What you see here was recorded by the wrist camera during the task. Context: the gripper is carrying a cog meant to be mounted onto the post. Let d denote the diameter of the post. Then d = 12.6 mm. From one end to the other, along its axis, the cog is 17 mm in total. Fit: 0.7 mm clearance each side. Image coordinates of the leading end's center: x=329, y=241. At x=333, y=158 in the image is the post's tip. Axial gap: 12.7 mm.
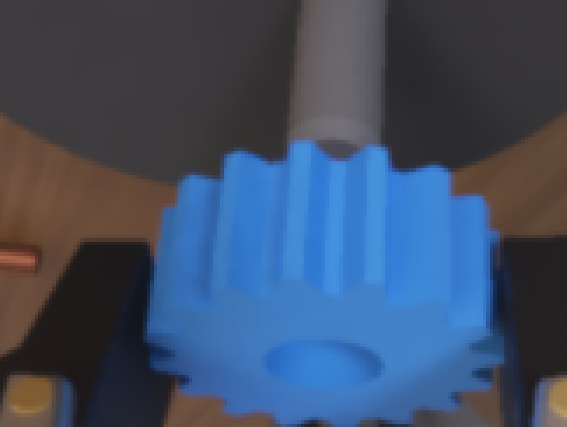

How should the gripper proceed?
It's lined up and straight, so push it straight on.
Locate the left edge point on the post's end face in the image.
x=300, y=156
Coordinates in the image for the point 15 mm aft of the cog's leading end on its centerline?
x=324, y=351
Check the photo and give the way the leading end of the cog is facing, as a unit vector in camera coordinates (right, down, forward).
[-0.03, -0.81, 0.59]
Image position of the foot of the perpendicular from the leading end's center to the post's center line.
x=328, y=241
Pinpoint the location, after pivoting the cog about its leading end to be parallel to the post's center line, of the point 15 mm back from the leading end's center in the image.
x=324, y=351
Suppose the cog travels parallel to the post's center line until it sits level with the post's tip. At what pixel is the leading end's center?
x=334, y=158
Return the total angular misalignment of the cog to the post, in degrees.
0°
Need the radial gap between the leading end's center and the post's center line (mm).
0.1 mm
